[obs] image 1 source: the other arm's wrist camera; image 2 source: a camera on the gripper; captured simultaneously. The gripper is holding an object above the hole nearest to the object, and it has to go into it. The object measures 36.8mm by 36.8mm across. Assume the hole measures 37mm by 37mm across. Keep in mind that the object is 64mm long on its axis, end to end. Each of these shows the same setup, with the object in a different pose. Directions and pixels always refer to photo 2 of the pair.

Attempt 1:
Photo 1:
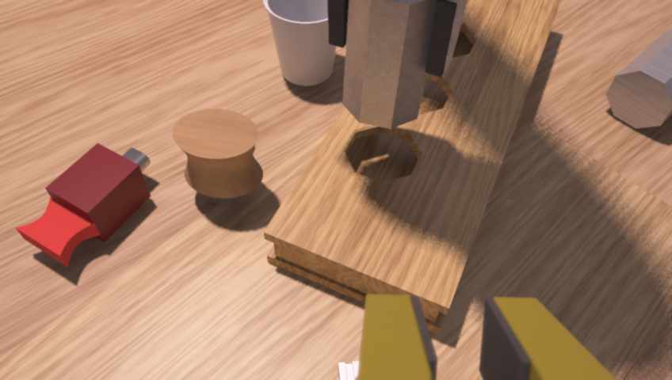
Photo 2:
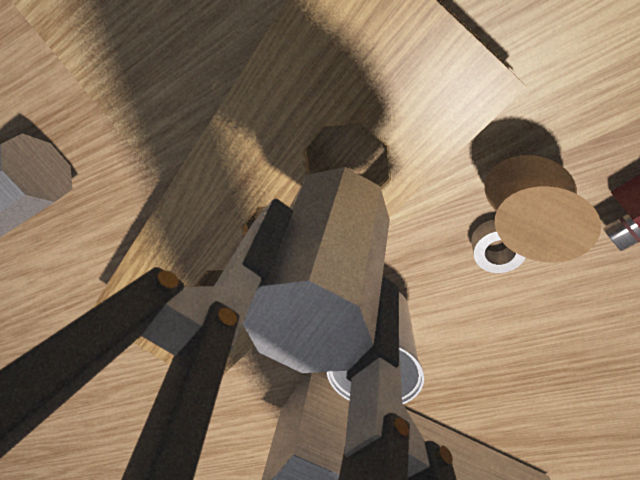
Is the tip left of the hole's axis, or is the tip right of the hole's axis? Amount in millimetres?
2 mm right
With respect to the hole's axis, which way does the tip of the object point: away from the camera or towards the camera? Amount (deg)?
4° towards
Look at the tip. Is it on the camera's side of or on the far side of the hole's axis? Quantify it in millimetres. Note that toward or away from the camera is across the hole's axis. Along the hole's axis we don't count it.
6 mm to the far side
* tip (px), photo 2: [340, 211]
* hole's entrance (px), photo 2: [346, 166]
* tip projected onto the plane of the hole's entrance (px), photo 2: [348, 178]

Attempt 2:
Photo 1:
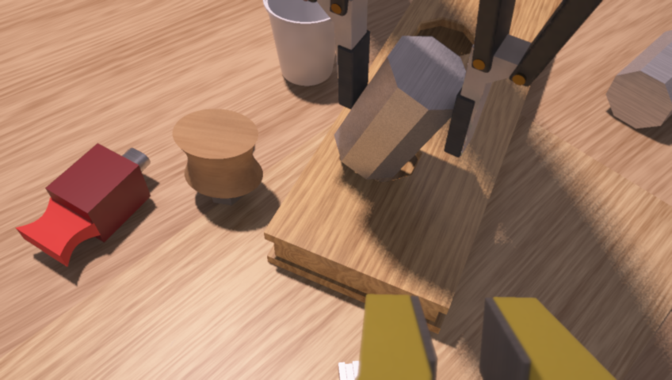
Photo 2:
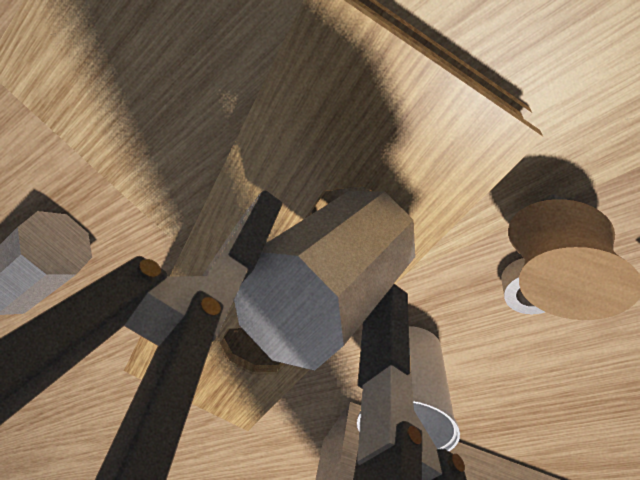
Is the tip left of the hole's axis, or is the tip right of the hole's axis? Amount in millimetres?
7 mm right
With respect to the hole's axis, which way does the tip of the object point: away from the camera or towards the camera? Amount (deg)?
10° away
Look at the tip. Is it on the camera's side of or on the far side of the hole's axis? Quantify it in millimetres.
3 mm to the camera's side
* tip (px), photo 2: [370, 235]
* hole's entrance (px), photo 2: [353, 227]
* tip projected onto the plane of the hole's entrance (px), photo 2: [372, 224]

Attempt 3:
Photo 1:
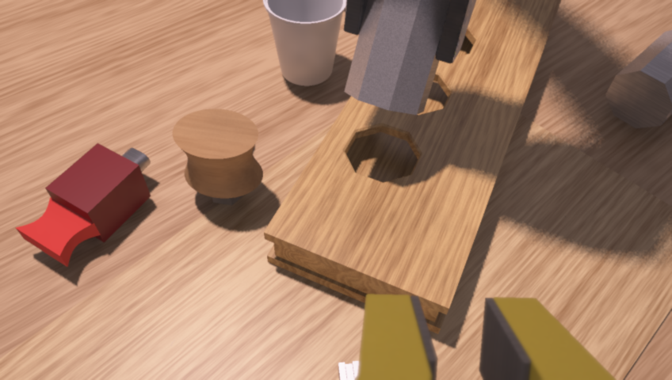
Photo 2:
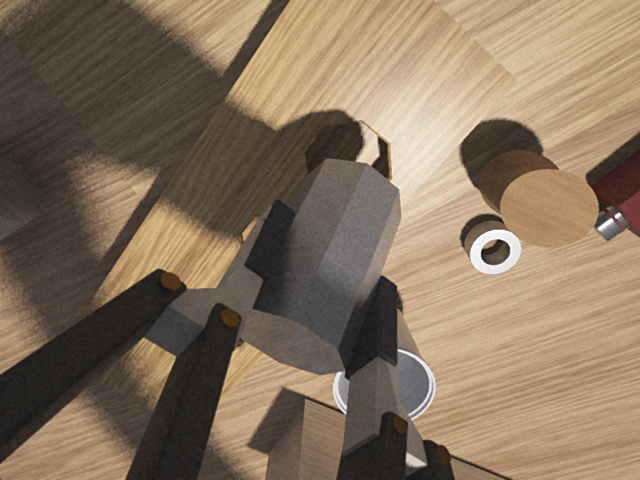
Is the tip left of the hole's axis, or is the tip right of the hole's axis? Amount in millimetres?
1 mm right
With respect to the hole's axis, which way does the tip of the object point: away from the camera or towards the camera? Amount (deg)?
27° towards
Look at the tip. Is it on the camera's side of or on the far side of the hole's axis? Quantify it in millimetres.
3 mm to the far side
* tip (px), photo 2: [353, 197]
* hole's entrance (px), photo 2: [347, 166]
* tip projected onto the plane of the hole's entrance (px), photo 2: [351, 171]
